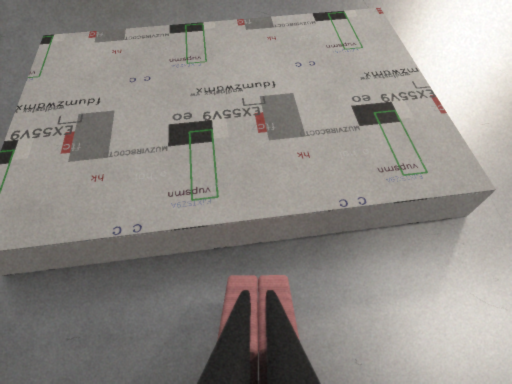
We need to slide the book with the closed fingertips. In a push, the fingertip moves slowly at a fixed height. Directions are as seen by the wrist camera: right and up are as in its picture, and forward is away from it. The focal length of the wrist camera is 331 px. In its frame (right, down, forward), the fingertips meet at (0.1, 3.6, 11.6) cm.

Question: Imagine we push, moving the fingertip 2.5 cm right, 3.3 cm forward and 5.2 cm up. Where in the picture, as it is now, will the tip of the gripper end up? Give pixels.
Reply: (313, 157)

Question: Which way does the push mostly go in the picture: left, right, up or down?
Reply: up

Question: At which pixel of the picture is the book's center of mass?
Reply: (229, 114)

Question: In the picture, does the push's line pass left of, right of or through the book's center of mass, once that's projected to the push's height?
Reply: Right of it

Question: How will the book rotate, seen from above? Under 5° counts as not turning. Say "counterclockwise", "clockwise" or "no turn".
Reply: counterclockwise

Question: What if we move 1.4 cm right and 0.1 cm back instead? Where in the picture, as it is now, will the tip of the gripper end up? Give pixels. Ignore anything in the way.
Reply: (298, 295)

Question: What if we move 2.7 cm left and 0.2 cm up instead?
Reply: (181, 290)

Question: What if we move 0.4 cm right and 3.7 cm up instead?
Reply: (270, 187)

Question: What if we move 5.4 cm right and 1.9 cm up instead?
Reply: (413, 239)
